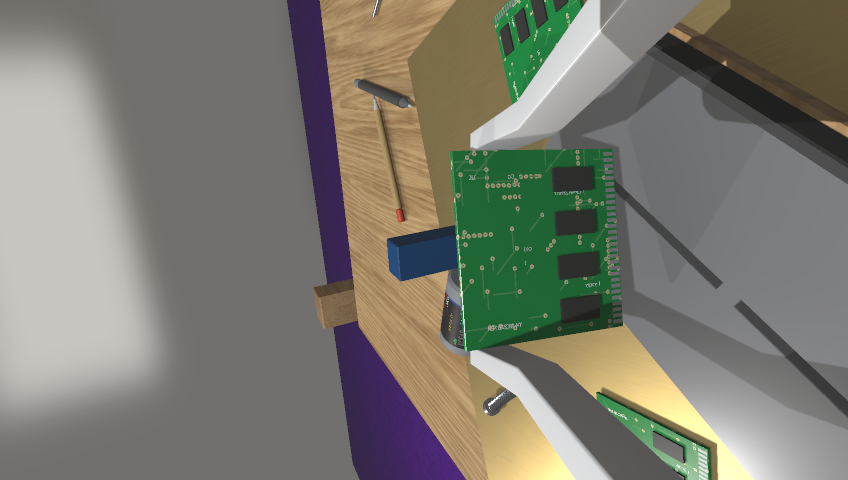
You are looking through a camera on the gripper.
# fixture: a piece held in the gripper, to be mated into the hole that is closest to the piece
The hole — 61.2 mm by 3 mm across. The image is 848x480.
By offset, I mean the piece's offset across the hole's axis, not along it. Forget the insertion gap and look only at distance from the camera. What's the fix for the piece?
Move it toward the camera.

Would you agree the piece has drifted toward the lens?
No

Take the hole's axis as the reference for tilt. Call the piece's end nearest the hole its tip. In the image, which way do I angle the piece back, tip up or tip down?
Tip up

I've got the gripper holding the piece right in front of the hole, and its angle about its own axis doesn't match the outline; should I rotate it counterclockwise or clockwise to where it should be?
Rotate it 43° counterclockwise.

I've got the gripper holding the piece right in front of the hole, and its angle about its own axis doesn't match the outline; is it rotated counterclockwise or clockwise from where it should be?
It's rotated 43° clockwise from where it should be.

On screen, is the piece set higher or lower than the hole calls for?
lower

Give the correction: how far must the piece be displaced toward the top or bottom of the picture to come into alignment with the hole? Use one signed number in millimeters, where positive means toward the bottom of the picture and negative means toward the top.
-5 mm

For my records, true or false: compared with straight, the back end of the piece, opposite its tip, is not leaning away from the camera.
False
